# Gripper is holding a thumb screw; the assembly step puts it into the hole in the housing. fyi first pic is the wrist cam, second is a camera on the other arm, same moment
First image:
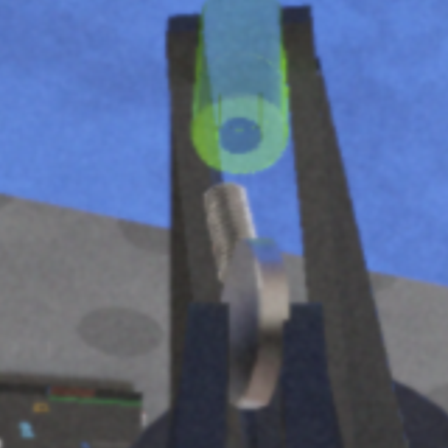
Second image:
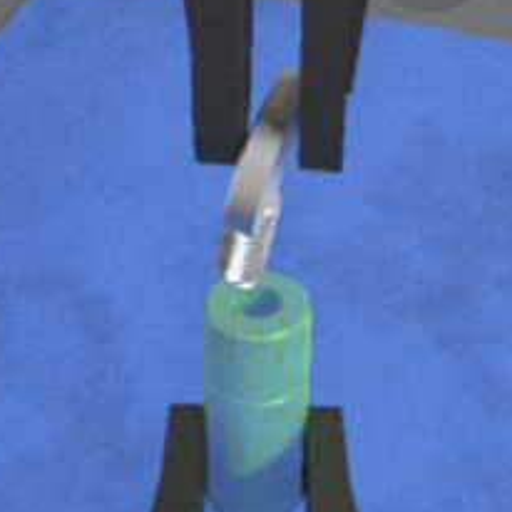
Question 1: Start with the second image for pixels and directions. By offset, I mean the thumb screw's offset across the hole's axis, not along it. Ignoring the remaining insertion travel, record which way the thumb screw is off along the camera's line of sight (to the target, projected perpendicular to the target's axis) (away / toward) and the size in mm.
Toward, 3 mm
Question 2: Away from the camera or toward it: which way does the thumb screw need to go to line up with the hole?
away
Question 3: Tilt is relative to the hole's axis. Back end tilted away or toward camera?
toward
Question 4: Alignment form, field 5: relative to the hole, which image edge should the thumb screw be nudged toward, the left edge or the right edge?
Right edge
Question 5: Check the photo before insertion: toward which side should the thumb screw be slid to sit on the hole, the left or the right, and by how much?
The right, 2 mm
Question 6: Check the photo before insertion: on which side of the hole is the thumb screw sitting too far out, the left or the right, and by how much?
The left, 2 mm
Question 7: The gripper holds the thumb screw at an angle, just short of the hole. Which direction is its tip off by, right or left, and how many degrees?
Left, 10 degrees
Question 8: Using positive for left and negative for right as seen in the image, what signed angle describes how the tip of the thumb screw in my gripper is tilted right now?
10°
